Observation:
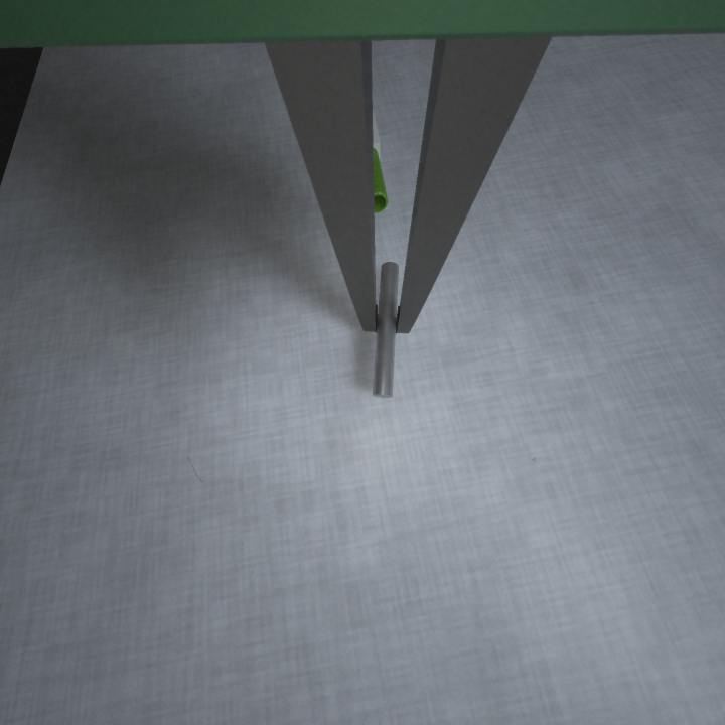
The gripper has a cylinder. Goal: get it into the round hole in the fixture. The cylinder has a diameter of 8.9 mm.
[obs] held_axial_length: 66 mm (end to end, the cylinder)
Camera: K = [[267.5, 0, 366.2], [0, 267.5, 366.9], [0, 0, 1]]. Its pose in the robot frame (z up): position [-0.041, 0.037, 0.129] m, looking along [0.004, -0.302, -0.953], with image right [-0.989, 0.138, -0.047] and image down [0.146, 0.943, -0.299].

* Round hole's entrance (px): [376, 203]
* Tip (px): [389, 267]
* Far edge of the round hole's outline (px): [378, 211]
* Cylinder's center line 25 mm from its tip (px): [387, 312]
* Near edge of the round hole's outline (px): [375, 196]
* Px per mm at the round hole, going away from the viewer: 1.6
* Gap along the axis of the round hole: 43 mm
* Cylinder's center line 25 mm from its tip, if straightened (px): [398, 310]
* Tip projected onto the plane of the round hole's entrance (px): [377, 203]
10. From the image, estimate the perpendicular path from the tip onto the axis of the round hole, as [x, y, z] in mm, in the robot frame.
[0.2, 0.0, -0.1]
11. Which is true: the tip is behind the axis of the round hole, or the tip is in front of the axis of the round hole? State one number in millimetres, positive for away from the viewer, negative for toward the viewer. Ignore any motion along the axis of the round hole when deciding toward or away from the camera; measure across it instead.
0
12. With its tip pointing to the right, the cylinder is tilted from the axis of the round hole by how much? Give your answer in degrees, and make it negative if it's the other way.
12
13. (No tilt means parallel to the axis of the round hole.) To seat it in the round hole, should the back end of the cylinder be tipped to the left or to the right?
right
